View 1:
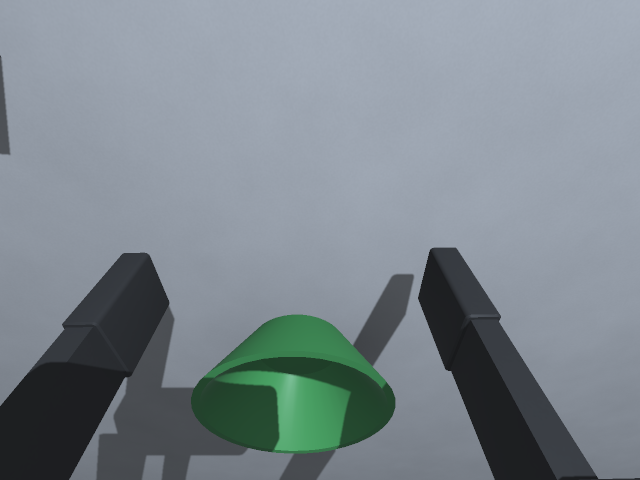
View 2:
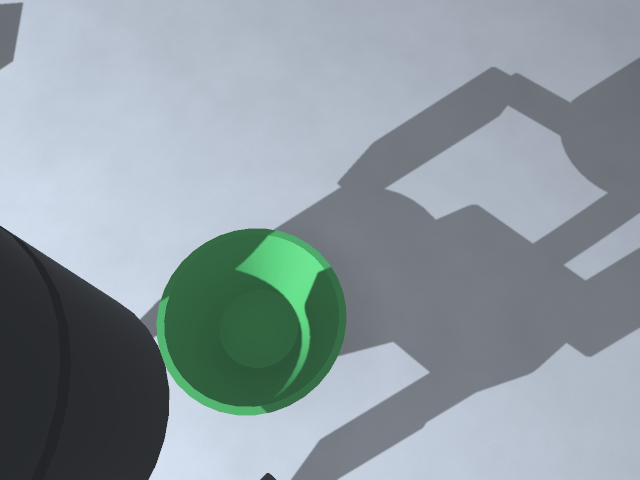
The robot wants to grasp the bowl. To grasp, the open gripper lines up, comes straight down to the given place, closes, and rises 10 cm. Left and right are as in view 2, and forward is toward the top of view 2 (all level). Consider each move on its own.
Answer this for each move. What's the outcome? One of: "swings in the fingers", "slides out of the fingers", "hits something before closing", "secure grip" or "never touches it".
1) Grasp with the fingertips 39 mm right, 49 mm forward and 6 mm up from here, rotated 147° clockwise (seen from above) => secure grip
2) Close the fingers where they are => never touches it
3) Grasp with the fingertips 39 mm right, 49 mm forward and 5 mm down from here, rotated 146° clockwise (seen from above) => secure grip
